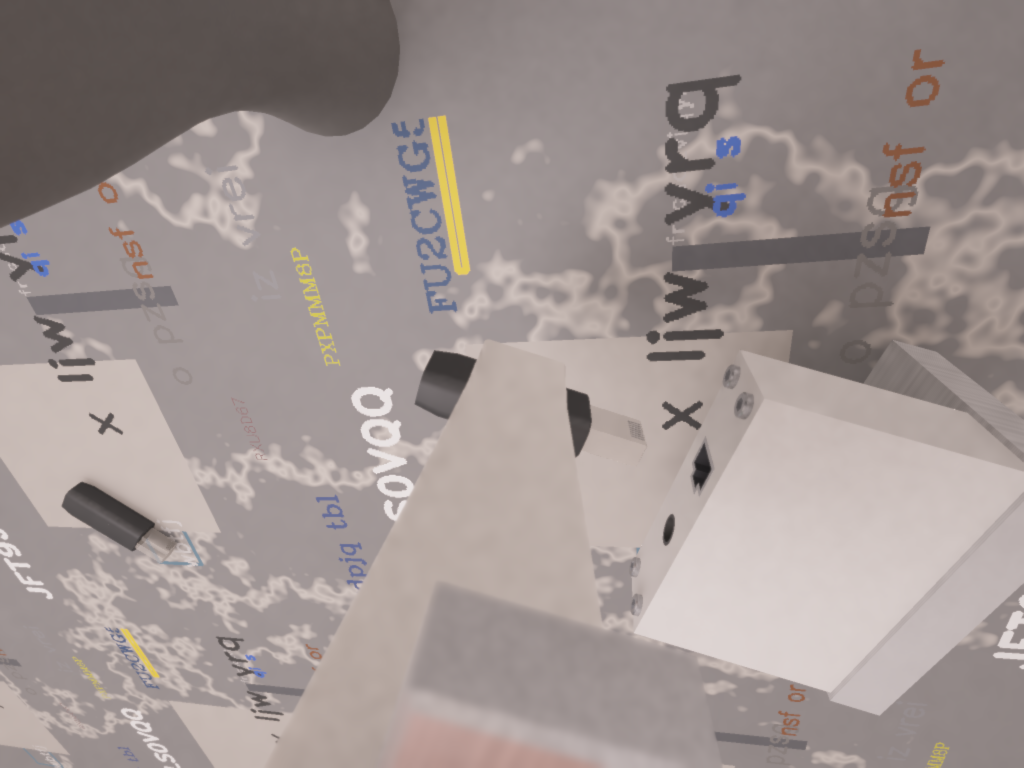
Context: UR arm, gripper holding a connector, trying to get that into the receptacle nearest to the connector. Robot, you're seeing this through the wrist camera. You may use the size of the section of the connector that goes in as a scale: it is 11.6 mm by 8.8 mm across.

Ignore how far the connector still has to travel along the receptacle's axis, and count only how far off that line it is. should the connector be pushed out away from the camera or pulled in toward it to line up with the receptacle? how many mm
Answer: pushed out away from the camera, 6 mm
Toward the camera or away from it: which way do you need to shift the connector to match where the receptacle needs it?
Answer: Away
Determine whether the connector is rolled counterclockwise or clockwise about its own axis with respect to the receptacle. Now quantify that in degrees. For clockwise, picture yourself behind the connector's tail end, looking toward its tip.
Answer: Counterclockwise, 2 deg
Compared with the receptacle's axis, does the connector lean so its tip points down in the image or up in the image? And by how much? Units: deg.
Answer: Down, 1 deg
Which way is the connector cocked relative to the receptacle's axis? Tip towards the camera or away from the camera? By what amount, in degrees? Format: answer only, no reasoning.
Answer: Away, 7 deg
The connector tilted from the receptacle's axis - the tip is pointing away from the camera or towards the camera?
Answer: Away
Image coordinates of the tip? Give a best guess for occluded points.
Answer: (638, 443)
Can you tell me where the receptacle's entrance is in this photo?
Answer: (702, 465)
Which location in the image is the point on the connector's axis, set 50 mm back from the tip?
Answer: (447, 383)
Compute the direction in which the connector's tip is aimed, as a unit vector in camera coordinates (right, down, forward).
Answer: [0.95, 0.30, 0.08]
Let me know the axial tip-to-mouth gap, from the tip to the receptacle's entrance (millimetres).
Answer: 19 mm
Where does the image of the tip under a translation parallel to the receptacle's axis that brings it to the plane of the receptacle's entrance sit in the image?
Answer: (711, 464)
